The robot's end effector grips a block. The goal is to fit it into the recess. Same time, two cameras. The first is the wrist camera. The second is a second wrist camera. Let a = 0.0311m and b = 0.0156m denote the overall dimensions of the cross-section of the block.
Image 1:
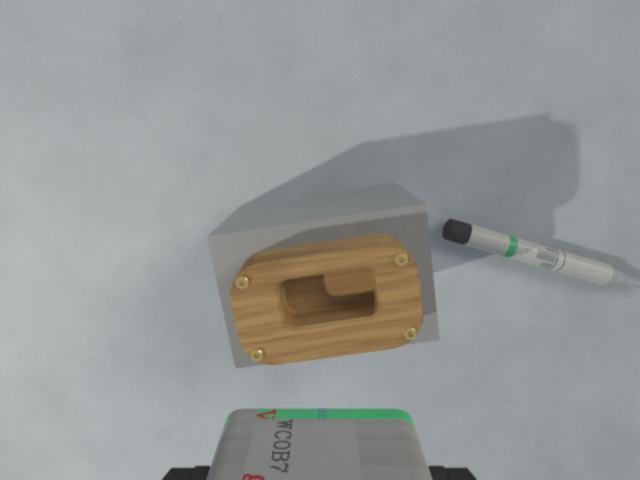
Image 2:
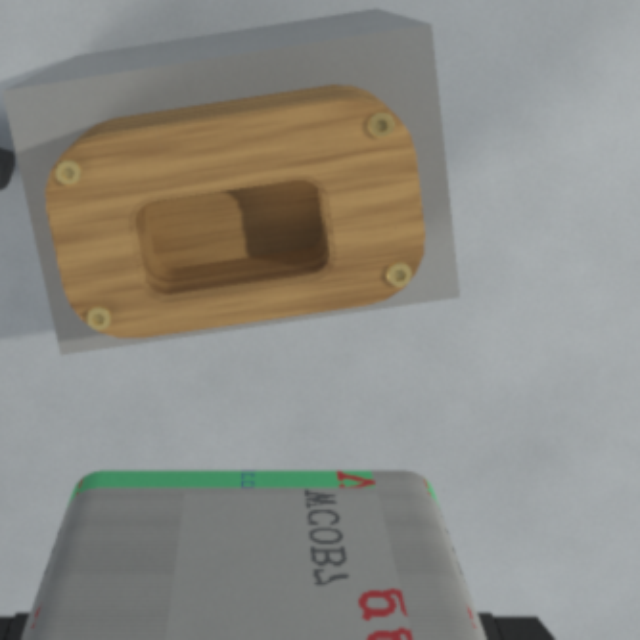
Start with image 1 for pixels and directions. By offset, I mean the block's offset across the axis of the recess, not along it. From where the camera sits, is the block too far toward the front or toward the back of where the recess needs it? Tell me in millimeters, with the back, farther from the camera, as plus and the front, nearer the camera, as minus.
-3.4 mm
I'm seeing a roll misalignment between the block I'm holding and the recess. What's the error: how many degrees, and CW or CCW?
9° CW
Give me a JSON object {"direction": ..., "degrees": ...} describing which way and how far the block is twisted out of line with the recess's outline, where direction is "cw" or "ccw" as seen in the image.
{"direction": "cw", "degrees": 9}
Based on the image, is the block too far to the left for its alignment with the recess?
Yes
